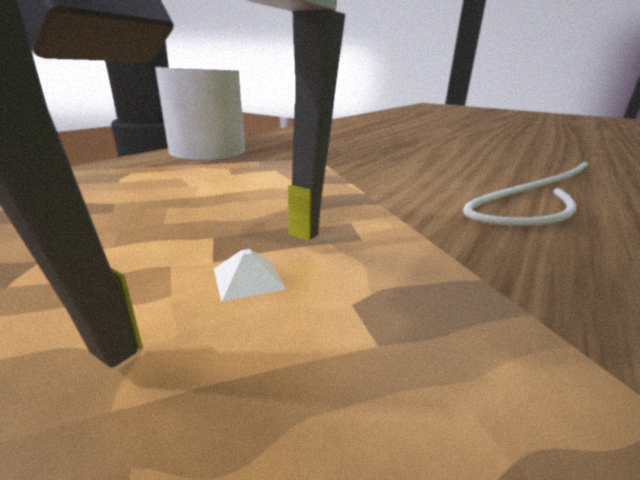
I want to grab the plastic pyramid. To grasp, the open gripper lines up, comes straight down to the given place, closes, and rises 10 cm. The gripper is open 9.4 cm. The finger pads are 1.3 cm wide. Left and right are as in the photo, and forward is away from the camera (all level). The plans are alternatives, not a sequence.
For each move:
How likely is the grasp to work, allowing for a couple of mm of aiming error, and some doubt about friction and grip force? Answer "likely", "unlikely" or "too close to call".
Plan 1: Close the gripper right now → unlikely
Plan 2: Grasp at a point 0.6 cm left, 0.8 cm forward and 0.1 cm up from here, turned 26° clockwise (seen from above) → unlikely
